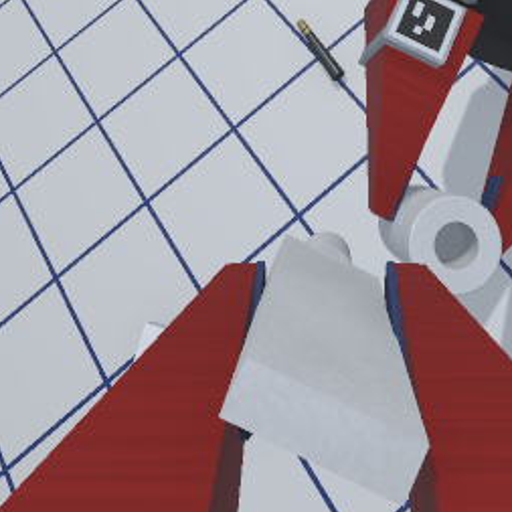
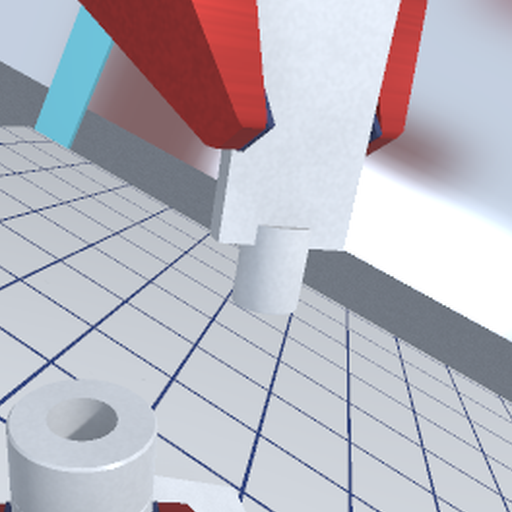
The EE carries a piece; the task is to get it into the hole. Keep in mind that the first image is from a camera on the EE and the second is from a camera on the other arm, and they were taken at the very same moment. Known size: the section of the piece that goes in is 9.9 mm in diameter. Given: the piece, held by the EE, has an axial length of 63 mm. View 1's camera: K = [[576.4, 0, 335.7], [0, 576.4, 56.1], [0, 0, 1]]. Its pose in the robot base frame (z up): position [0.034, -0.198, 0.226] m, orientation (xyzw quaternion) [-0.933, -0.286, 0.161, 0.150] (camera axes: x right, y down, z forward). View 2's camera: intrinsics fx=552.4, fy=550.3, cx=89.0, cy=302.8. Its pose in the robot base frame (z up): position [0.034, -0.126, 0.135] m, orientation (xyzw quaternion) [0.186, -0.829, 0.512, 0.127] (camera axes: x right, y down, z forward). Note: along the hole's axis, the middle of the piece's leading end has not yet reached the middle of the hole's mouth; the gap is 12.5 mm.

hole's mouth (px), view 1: (456, 245)
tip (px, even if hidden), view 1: (325, 256)
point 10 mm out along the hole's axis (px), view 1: (471, 253)
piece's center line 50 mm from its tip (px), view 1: (324, 369)
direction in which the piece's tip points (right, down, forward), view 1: [-0.02, 0.09, 1.00]
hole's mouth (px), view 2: (82, 418)
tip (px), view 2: (263, 304)
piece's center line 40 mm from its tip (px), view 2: (314, 23)
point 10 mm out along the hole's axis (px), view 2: (82, 358)
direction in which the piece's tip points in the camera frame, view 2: [-0.07, 0.94, 0.32]
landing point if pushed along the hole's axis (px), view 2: (252, 372)
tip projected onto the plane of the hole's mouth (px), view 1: (320, 245)
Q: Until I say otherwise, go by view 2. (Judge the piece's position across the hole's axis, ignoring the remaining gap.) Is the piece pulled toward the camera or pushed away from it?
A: pushed
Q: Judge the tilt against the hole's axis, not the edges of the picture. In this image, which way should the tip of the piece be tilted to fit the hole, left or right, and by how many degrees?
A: Right, 3 degrees
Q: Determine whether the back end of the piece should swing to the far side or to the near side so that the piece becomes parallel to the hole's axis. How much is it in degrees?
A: near side, 6°
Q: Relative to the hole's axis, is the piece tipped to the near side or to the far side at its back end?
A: far side
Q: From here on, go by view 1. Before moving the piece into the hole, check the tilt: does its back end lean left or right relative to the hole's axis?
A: left
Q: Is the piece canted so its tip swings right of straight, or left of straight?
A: Right
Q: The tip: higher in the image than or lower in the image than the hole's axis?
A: higher
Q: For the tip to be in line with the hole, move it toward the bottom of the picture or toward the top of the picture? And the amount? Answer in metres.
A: down, 0.001 m
